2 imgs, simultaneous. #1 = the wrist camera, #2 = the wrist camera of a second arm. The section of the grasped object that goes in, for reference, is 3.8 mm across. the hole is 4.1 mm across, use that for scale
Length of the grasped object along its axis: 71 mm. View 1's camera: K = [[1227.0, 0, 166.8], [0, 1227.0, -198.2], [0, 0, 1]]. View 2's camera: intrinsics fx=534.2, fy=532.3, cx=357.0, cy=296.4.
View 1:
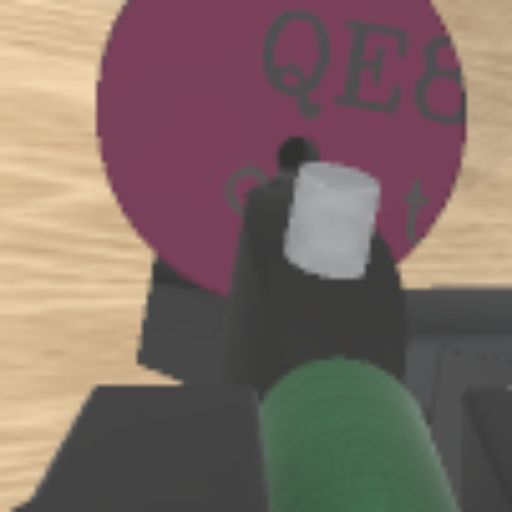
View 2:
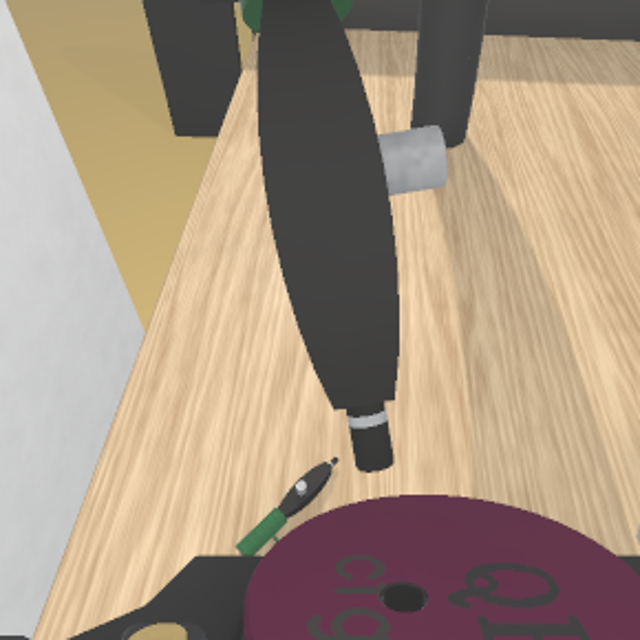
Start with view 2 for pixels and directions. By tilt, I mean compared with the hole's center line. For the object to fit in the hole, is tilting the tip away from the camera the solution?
Yes
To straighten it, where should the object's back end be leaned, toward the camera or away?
It should be leaned toward the camera.
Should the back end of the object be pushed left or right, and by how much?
Right, 10°
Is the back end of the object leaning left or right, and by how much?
Left, 10°
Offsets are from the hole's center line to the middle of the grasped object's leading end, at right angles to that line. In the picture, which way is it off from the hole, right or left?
left
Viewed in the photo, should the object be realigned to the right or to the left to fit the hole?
Right
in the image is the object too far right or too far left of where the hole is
too far left
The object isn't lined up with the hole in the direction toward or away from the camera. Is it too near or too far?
Too far
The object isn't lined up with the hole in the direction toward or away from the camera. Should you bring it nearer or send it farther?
Nearer
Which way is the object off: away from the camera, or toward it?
away
